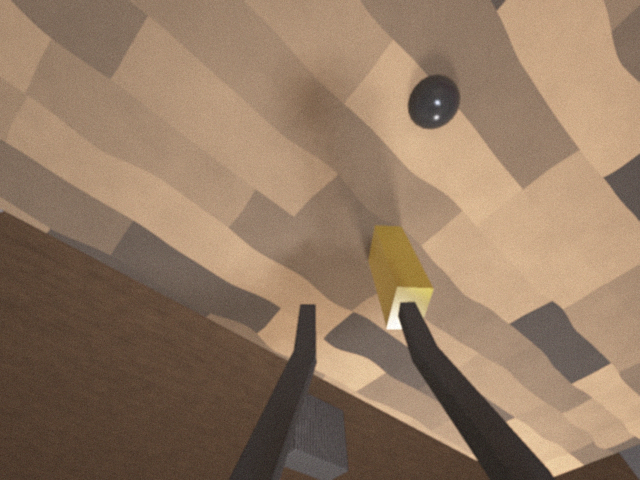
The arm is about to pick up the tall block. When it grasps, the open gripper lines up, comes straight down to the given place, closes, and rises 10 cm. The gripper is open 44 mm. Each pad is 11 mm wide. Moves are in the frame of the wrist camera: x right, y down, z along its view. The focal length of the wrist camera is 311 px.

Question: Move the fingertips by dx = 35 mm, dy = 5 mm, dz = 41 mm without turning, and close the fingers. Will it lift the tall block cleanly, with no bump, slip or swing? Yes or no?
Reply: Yes
